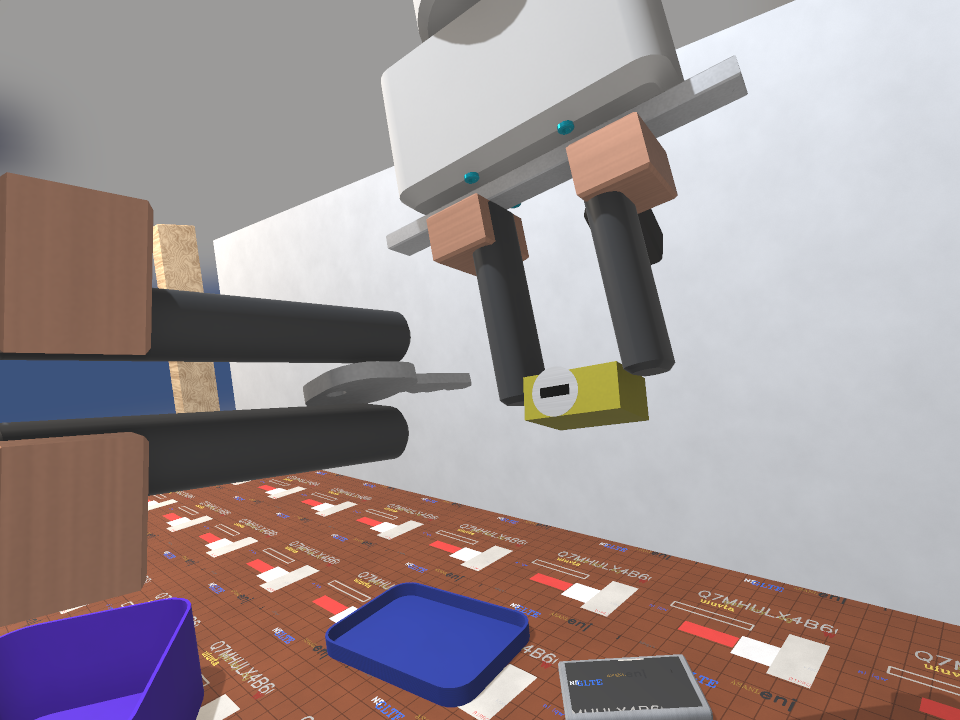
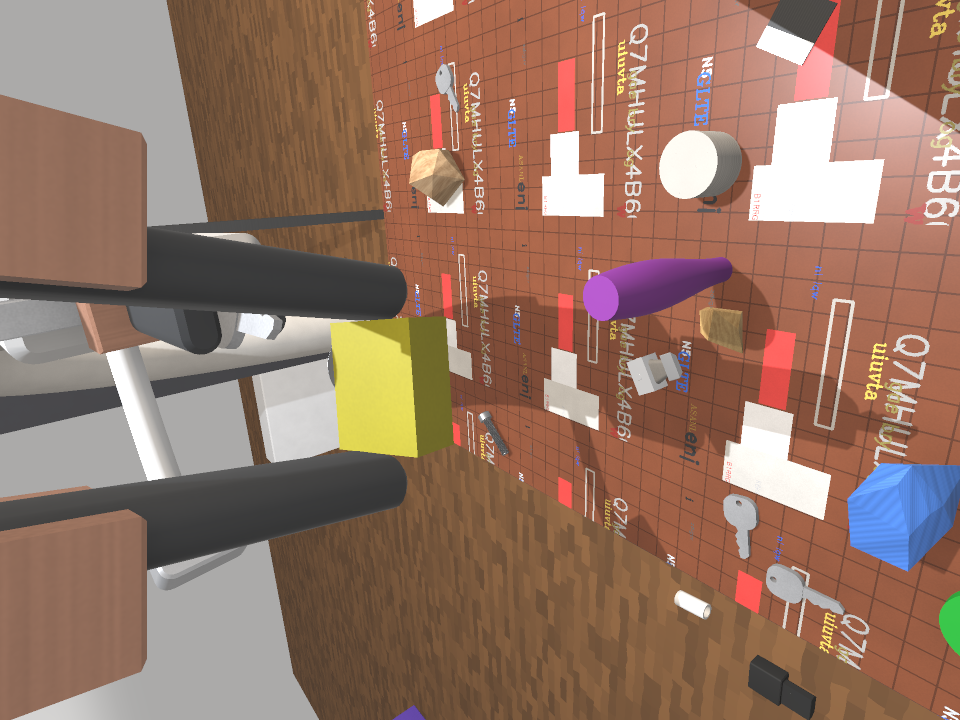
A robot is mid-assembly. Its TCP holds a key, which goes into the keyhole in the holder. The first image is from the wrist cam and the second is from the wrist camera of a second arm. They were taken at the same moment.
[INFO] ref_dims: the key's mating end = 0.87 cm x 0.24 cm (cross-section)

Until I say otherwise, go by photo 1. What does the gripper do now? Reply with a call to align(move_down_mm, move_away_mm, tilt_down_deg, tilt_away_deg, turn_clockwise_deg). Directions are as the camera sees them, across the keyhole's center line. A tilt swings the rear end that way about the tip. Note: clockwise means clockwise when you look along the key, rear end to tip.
align(-5.9, -9.3, -14, -3, 8)

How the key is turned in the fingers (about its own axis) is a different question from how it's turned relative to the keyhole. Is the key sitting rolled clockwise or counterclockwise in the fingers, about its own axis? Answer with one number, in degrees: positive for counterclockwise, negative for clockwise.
20.1
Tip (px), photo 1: (466, 382)
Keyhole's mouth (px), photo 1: (554, 391)
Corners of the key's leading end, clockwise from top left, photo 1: (462, 379), (469, 376), (471, 385), (464, 388)
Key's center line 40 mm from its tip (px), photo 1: (331, 386)
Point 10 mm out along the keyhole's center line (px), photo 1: (537, 384)
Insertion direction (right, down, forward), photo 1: [0.57, 0.23, 0.79]
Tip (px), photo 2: (277, 324)
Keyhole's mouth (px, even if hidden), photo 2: (351, 365)
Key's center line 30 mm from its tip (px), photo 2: (230, 313)
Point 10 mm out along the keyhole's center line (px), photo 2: (322, 365)
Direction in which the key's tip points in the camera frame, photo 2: [0.72, 0.16, -0.68]
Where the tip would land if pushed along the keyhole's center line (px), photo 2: (352, 319)
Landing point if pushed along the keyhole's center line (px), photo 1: (521, 400)

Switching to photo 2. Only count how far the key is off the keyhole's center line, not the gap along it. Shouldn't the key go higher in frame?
No
